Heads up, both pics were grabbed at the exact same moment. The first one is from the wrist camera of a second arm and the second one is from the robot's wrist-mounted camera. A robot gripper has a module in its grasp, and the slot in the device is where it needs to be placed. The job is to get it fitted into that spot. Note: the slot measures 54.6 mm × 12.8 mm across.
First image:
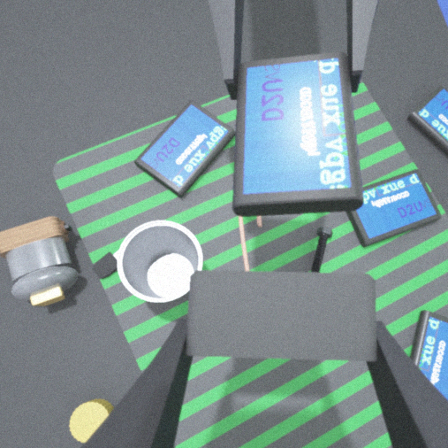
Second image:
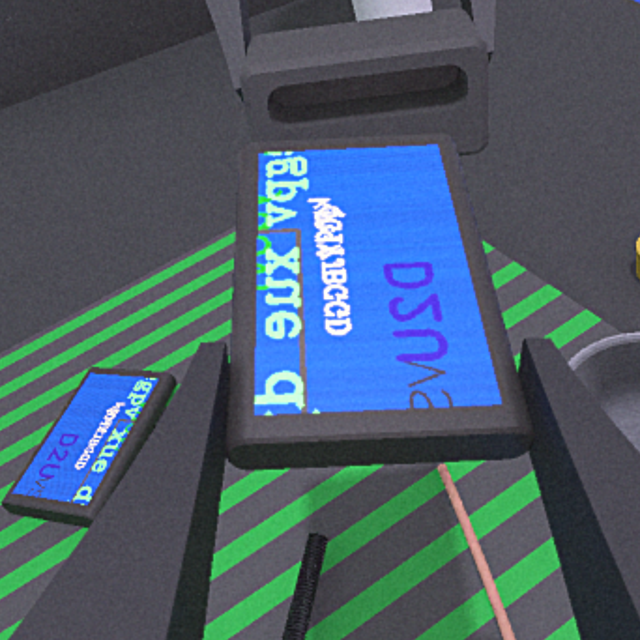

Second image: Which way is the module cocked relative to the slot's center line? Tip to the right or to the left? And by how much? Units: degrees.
1° left

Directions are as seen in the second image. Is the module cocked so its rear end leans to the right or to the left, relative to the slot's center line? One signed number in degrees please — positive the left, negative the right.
-1
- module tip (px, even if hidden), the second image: (346, 153)
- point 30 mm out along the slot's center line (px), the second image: (373, 143)
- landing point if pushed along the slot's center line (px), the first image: (296, 275)

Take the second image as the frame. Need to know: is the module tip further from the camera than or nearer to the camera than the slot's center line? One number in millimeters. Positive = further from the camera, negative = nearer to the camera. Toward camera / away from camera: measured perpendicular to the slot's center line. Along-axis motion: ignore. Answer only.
3.0

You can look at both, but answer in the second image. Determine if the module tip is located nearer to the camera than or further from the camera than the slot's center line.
further
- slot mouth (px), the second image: (366, 97)
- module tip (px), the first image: (296, 208)
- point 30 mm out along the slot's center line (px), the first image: (280, 199)
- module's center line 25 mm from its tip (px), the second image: (354, 225)
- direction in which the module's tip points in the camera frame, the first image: [-0.02, 0.93, -0.37]

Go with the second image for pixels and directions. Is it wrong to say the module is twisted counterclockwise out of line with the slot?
Yes

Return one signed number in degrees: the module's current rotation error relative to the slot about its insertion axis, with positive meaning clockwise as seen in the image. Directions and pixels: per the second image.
6
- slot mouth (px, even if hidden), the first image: (279, 274)
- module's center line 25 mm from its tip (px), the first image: (295, 157)

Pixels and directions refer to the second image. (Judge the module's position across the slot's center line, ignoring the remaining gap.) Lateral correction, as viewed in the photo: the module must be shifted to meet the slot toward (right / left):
Right

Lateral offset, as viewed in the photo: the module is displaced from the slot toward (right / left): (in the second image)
Left
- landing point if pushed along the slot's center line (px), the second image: (343, 110)
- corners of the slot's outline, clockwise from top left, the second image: (264, 88), (467, 62), (468, 107), (271, 131)

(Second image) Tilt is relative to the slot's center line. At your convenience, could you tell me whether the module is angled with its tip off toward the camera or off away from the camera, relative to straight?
Toward

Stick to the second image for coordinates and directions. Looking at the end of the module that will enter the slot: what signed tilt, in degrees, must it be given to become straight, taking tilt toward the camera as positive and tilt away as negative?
-15°
